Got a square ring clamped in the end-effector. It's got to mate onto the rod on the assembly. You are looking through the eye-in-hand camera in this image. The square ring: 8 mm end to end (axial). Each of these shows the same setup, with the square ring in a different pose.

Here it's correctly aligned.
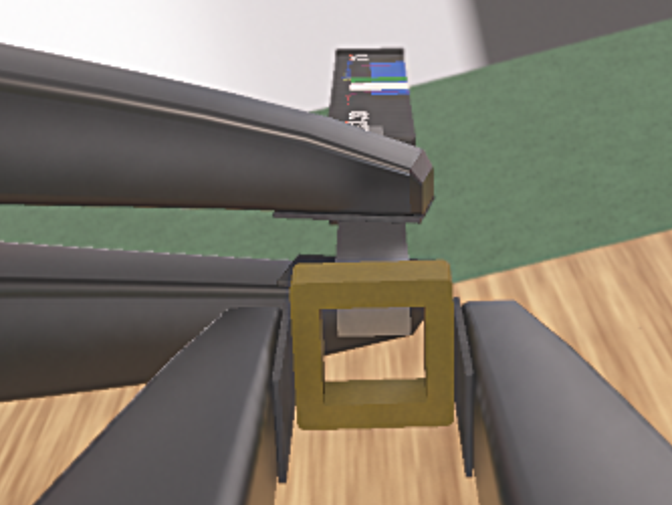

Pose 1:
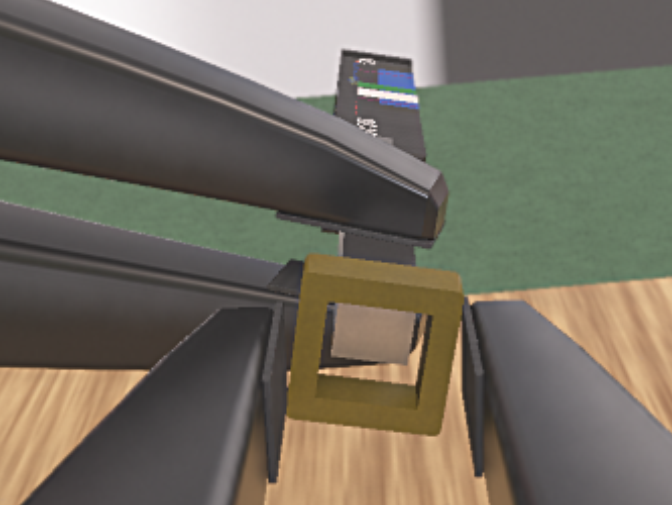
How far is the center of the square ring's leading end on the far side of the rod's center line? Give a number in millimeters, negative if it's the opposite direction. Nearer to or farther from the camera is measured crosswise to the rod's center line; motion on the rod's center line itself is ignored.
1.0
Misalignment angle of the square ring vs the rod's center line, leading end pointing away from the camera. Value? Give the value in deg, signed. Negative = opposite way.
0
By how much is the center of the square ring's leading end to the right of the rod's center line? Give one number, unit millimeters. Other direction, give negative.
-0.2
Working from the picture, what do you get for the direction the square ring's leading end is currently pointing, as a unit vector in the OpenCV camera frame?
[-0.03, -0.38, 0.92]

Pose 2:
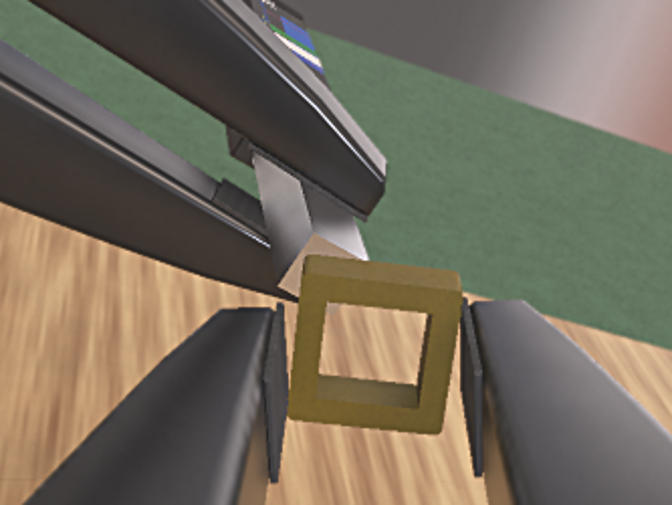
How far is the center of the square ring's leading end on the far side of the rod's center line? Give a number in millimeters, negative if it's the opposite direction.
-4.4
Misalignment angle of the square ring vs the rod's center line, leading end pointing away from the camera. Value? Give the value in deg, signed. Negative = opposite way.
7
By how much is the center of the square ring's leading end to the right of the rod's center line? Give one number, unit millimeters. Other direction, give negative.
4.4
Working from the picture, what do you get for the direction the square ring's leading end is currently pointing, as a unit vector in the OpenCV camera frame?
[-0.03, -0.39, 0.92]

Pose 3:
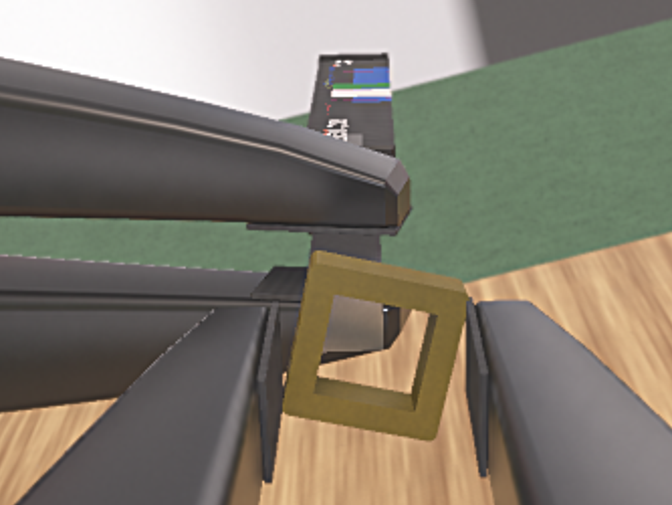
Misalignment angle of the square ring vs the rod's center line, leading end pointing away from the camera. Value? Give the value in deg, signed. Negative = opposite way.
6
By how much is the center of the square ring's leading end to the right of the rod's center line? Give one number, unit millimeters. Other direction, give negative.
3.8
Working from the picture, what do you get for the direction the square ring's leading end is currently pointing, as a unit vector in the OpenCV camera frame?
[-0.08, -0.28, 0.96]

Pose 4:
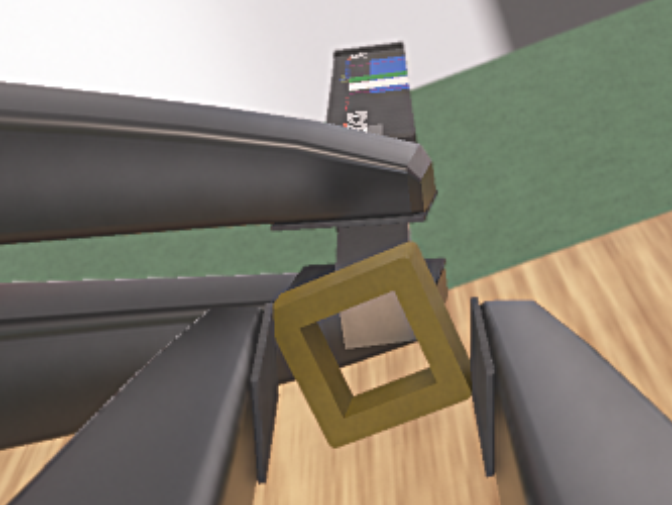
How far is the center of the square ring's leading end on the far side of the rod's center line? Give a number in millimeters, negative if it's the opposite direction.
2.4
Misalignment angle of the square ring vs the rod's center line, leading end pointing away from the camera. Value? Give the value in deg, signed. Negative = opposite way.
3
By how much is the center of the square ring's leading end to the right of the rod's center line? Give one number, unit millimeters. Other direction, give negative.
-0.2
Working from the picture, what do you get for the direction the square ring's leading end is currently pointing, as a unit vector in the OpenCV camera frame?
[0.12, -0.34, 0.93]

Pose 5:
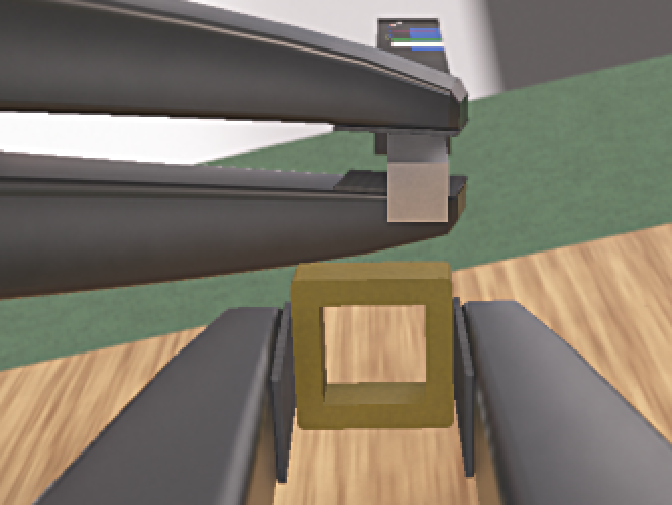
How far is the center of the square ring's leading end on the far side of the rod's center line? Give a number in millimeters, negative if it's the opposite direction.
5.2
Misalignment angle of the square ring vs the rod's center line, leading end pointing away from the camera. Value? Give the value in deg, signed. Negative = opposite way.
2
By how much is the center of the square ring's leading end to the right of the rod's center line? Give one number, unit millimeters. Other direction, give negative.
-6.8
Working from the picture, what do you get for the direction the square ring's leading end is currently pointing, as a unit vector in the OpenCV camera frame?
[0.01, -0.34, 0.94]

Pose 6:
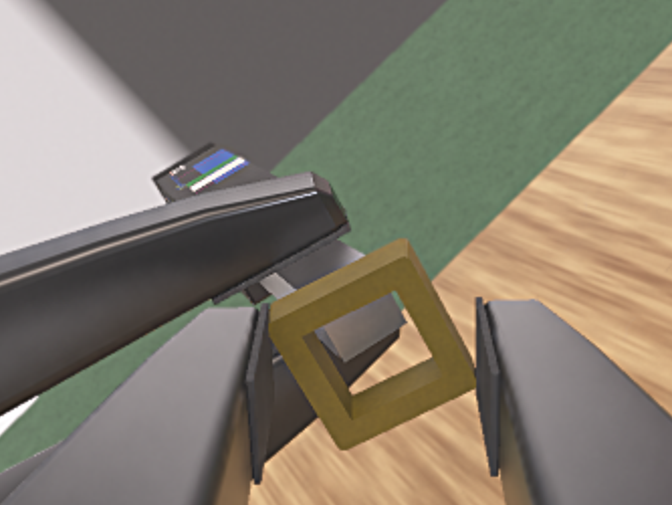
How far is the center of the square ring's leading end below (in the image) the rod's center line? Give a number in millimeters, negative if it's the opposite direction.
1.9
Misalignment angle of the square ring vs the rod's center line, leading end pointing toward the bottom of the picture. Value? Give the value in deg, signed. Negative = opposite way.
-10
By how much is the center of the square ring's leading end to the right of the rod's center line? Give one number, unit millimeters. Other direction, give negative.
0.4
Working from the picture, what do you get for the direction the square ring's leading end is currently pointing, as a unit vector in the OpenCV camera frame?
[-0.03, -0.39, 0.92]

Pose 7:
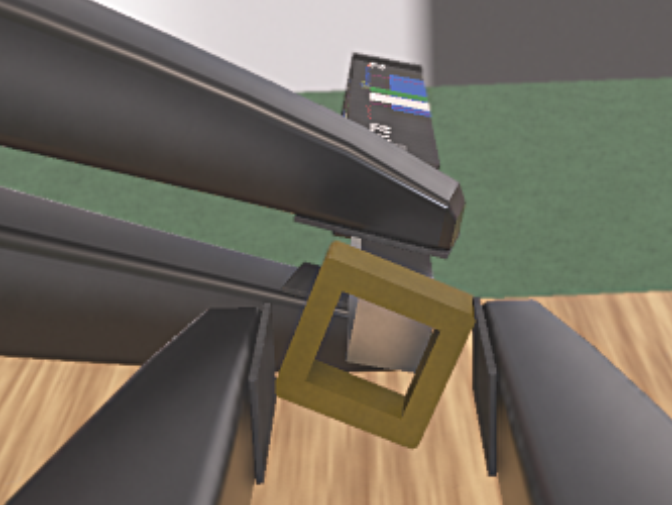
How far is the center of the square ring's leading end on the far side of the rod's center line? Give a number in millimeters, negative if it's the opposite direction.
-0.4
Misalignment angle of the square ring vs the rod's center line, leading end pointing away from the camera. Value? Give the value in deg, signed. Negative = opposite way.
1
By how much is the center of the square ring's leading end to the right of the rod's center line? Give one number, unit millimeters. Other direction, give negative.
-1.9
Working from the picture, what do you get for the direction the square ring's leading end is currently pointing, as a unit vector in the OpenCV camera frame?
[0.06, -0.36, 0.93]
